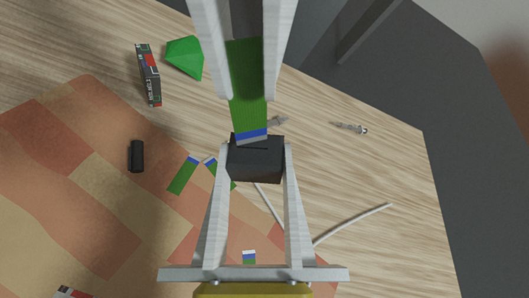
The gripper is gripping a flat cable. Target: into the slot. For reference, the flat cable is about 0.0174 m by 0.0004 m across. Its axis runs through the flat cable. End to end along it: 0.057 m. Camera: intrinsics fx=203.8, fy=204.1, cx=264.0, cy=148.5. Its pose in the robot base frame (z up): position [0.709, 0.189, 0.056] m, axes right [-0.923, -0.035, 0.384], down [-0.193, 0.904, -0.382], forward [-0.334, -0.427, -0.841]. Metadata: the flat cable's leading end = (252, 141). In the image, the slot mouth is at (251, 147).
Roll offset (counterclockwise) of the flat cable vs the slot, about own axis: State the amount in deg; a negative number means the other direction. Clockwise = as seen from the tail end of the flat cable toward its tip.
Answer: 19
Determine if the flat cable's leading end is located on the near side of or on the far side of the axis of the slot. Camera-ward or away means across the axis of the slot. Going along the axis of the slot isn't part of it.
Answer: far side
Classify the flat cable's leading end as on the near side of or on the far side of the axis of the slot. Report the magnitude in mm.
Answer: 2 mm to the far side
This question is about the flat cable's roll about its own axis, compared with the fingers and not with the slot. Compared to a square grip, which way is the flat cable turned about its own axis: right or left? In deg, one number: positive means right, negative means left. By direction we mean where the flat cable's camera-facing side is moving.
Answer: 19
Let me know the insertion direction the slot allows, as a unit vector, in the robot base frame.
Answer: [-0.38, 0.01, -0.92]
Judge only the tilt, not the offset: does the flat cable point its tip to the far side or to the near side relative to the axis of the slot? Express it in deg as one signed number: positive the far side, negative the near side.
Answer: -9
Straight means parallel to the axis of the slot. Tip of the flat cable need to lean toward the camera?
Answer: No
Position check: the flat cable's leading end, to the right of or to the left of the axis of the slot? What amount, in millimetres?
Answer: 0 mm
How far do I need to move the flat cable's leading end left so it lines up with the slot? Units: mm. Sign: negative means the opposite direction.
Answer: 0
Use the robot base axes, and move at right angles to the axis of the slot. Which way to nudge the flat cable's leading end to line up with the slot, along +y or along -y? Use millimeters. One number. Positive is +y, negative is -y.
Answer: 2
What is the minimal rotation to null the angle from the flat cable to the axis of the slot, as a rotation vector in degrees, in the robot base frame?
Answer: [-8, -1, 3]
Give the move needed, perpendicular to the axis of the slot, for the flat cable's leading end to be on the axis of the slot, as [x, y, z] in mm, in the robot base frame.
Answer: [0.1, 2.0, 0.0]
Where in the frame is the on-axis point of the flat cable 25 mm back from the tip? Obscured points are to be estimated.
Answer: (249, 109)
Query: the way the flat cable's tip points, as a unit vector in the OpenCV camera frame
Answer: [0.01, 0.57, 0.82]
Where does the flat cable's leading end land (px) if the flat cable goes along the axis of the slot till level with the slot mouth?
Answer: (252, 144)
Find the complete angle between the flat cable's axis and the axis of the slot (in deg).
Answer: 9
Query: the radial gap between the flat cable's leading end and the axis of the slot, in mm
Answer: 2
